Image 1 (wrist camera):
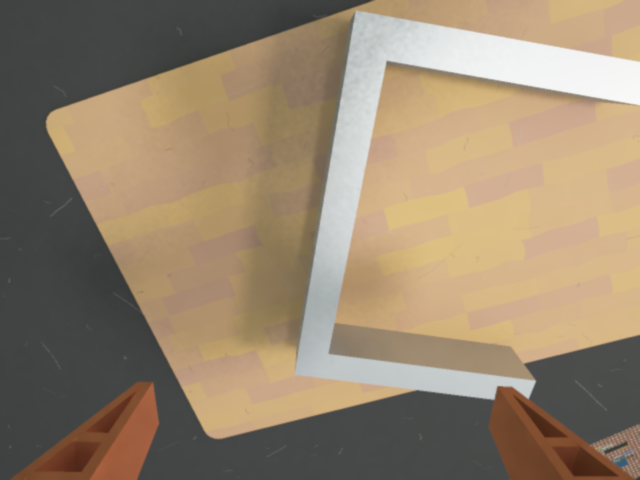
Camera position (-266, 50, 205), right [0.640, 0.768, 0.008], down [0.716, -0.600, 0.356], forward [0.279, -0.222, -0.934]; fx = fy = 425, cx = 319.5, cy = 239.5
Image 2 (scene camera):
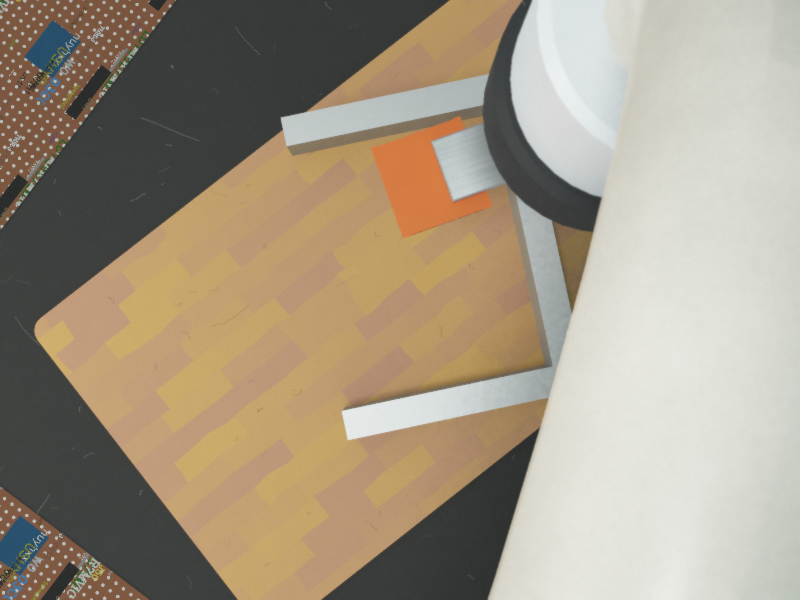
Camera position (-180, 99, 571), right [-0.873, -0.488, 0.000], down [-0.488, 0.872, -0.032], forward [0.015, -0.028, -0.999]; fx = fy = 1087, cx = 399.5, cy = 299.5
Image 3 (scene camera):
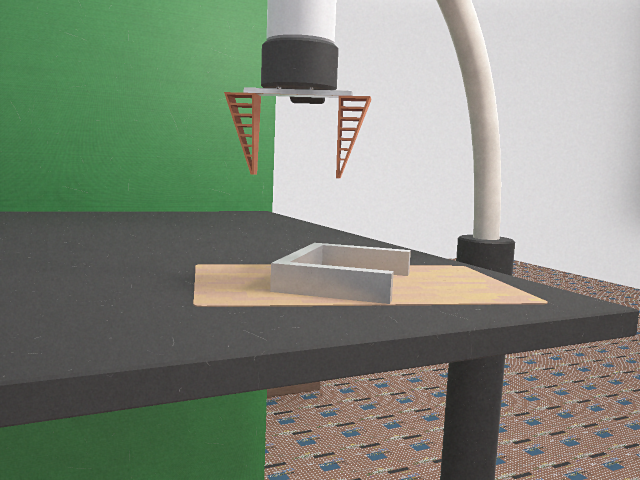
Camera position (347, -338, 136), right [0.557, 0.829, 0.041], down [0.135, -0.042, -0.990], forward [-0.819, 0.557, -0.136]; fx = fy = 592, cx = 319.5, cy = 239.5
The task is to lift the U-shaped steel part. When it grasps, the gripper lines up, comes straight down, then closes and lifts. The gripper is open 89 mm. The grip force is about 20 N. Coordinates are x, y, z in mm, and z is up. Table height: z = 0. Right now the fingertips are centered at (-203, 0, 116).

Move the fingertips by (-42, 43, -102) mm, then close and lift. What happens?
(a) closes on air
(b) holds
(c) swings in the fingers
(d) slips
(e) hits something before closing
c
